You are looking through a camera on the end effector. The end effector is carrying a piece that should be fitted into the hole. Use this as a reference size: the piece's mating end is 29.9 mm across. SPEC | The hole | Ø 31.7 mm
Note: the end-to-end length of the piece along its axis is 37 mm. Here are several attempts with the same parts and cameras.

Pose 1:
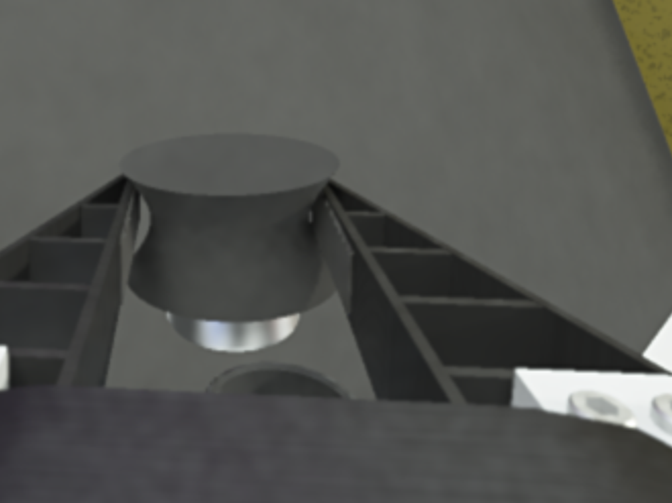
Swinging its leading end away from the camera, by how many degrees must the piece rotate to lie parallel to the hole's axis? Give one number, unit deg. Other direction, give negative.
-2

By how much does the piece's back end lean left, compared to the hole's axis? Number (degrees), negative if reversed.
3
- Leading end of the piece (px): x=232, y=316

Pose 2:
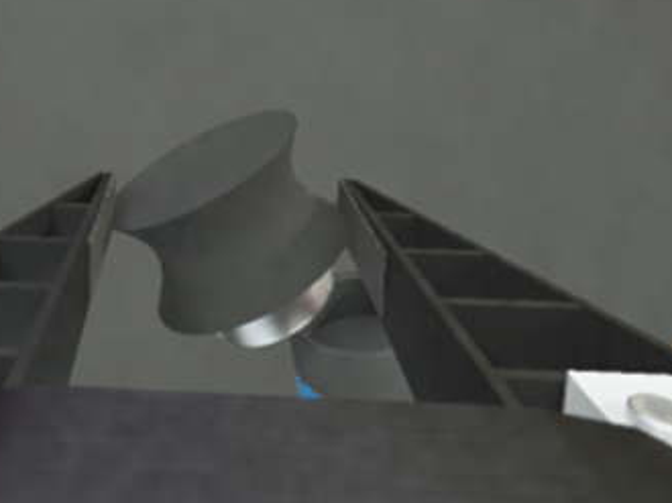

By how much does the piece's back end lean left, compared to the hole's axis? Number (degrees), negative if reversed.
18
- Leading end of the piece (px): x=274, y=302

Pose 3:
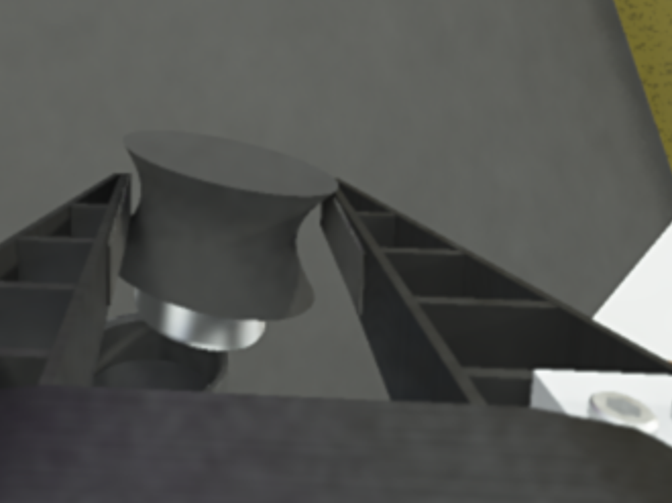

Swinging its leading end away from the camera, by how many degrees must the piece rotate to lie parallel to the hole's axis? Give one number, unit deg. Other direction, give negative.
5

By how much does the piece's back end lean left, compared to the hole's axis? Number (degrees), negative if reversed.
-10
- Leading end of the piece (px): x=197, y=315

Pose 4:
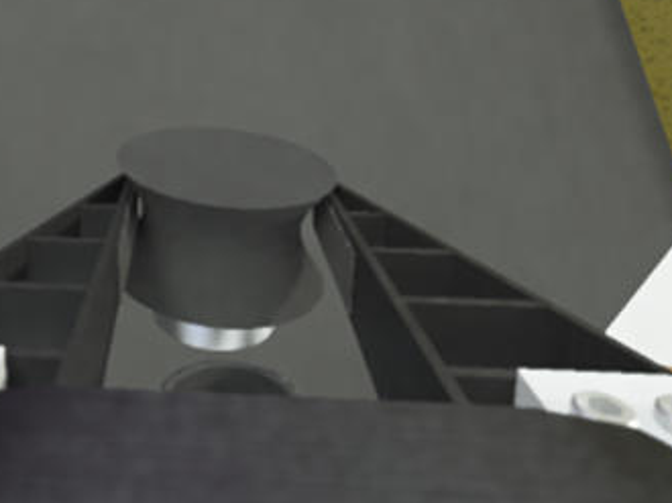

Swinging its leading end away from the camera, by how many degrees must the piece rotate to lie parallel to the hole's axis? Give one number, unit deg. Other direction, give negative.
-2

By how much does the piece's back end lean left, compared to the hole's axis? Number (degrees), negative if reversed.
-4
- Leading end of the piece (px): x=212, y=311

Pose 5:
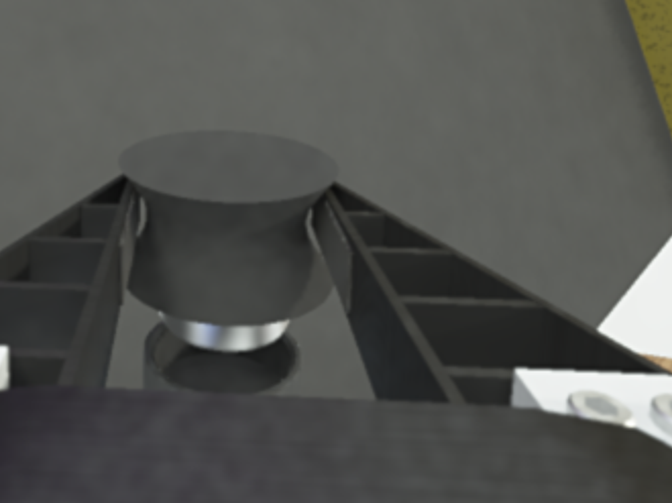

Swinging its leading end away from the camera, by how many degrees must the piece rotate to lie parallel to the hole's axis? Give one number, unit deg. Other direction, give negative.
0

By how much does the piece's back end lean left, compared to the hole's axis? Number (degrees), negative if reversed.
0
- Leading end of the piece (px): x=223, y=314

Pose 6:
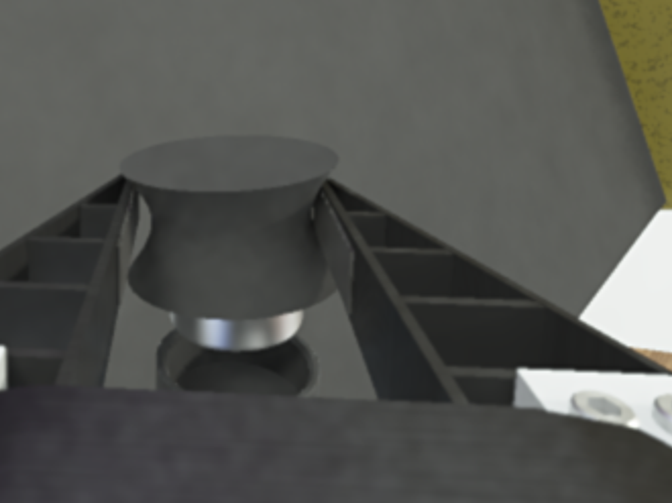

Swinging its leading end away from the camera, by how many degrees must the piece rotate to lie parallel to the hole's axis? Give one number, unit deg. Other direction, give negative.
3

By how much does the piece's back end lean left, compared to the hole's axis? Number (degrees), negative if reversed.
4
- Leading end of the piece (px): x=236, y=317

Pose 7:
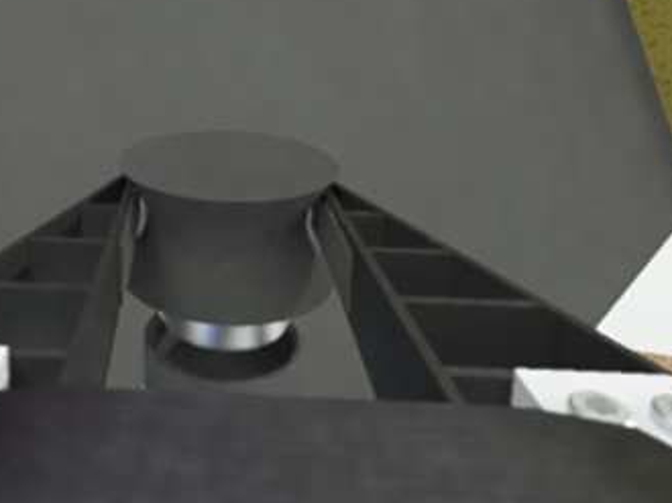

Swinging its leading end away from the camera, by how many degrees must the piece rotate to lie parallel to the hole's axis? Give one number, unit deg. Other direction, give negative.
0

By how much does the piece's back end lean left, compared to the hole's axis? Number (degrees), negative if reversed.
0
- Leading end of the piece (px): x=223, y=314

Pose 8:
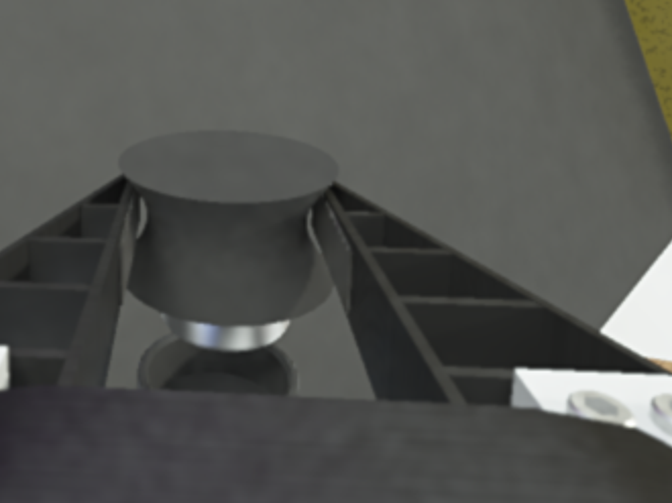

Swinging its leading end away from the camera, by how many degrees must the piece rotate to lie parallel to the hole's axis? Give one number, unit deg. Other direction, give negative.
0

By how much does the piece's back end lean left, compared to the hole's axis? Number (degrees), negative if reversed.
0
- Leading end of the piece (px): x=224, y=314
